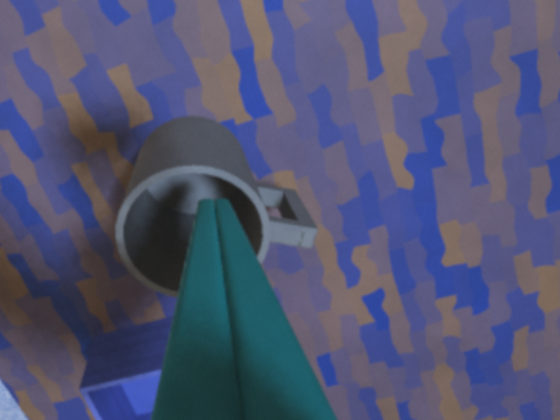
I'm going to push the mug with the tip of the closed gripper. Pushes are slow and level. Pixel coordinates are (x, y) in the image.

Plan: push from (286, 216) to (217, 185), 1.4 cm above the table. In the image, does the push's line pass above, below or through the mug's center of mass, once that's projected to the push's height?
Through it

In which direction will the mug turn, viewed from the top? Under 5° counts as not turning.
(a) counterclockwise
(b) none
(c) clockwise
b
